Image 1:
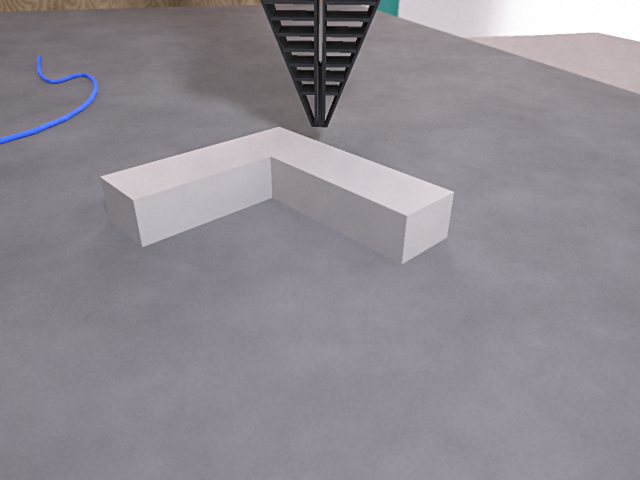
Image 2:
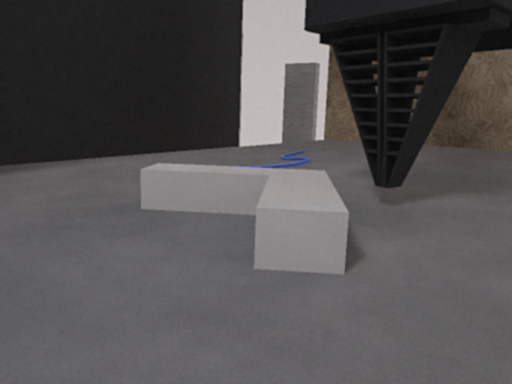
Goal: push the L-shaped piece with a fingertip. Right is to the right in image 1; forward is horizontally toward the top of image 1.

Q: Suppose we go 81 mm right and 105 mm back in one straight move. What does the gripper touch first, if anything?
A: Nothing
